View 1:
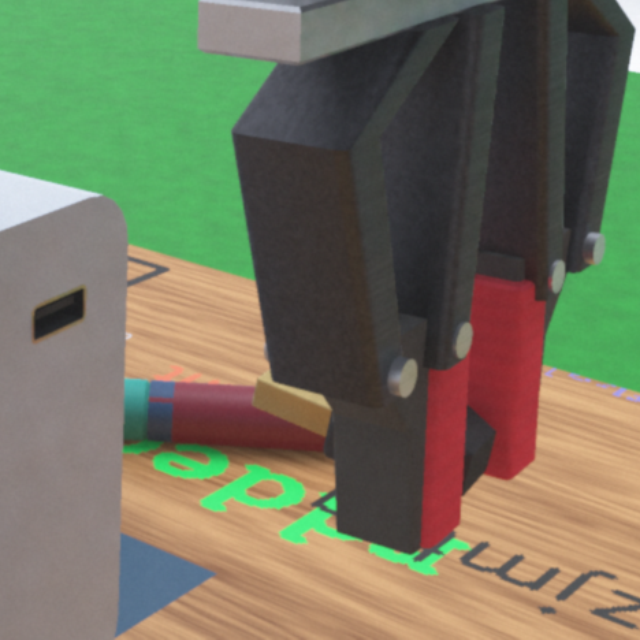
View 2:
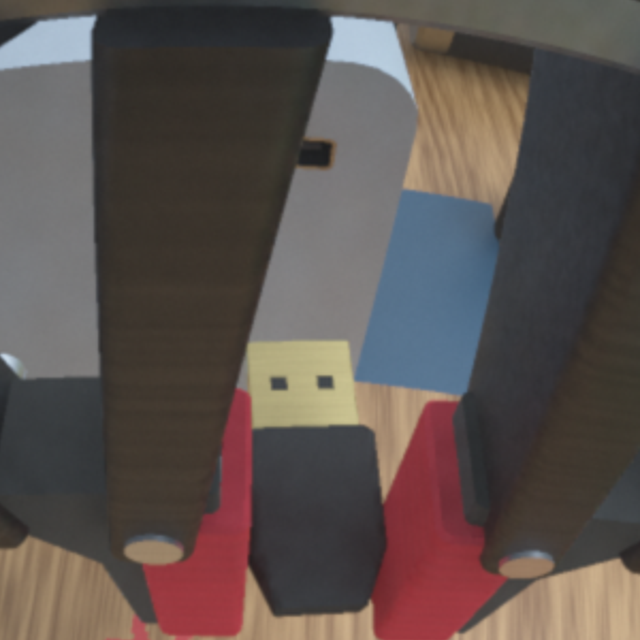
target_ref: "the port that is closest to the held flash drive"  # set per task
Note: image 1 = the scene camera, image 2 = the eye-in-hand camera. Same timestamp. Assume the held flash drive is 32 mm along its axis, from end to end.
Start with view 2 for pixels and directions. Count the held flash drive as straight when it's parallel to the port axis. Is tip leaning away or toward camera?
toward
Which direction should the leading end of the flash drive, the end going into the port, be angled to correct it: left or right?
right
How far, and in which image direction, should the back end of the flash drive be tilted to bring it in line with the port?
4° to the left
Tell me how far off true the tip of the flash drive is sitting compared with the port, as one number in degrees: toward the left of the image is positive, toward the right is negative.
4°
